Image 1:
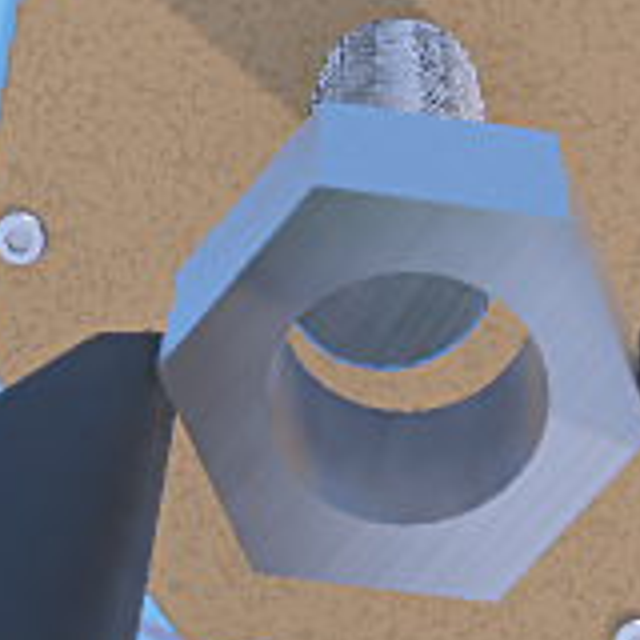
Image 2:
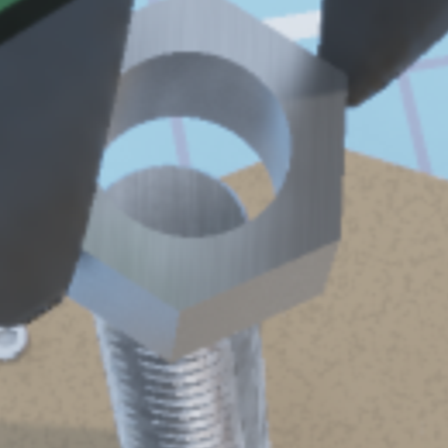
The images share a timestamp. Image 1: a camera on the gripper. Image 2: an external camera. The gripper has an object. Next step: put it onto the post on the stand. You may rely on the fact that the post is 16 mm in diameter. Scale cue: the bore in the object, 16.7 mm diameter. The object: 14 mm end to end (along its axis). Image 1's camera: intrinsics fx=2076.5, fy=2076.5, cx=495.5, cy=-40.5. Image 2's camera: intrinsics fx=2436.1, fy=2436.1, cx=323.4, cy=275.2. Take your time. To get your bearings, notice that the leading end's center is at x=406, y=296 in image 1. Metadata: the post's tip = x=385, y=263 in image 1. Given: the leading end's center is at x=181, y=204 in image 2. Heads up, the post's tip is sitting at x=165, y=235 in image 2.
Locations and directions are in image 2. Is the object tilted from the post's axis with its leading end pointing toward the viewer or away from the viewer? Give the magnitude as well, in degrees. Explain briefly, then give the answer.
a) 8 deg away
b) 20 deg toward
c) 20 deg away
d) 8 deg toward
If it were straight, the object would be seen about 30° from end-on
It's seen about 22° from end-on
Its back end leans 30 - 22 = 8° toward the viewer, so its leading end points away from the viewer
=> a
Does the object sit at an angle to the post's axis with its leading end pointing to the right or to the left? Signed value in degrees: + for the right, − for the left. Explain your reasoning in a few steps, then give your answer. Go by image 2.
Leading end at x=181, y=204
10 mm back along its center line: x=187, y=160
If it were straight, that would be at x=173, y=145
The difference has a component of 12.0 px to the right
At about 11.92 px/mm, that's 12.0 / 11.92 = 1.0 mm
Its back end leans asin(1.0 / 10) = 6° that way, so its leading end points to the left
=> -6
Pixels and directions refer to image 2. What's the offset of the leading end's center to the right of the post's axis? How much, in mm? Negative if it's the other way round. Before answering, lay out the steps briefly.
Leading end at x=181, y=204, post at x=165, y=235
Gap along the axis ≈ 5.2 mm
Pushed straight on, it lands at x=184, y=233
Its miss has a component of 19.4 px to the right
Scale that way ≈ 11.18 px/mm
Offset = 19.4 / 11.18 = 1.7 mm
=> 1.7
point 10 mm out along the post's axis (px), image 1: x=381, y=305
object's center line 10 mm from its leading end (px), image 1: x=407, y=371
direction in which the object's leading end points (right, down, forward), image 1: [-0.05, -0.30, 0.95]
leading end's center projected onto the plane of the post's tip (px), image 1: x=407, y=275
